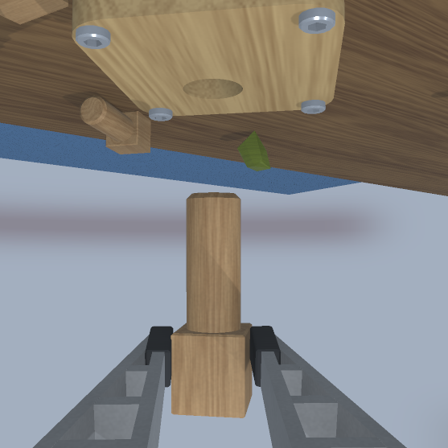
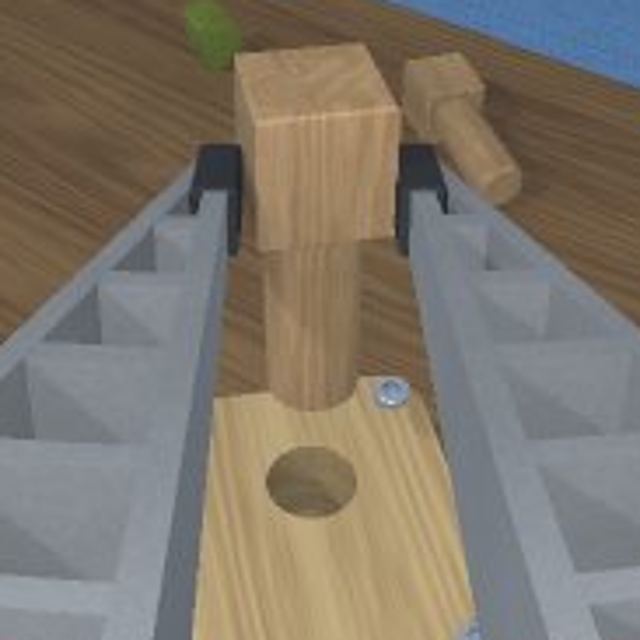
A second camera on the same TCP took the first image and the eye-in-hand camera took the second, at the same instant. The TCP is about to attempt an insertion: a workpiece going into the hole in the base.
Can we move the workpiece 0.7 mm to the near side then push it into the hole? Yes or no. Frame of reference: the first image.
No. That move goes the wrong way. Tilt the workpiece's tail end 5° to the near side, pivoting on its tip. Shift the workpiece 0.7 mm to the far side. Then guide it straight in.
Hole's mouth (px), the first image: [212, 89]
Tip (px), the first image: [213, 193]
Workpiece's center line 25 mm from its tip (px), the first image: [213, 290]
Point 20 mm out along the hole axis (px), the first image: [213, 164]
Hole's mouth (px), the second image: [311, 481]
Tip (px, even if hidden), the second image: [312, 385]
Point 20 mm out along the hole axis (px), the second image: [312, 412]
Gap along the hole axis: 27.9 mm
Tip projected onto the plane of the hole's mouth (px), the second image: [311, 484]
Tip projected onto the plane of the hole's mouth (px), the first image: [213, 88]
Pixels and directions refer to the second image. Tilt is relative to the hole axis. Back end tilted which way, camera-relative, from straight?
Away from the camera.
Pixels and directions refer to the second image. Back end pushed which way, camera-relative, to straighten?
Toward the camera.
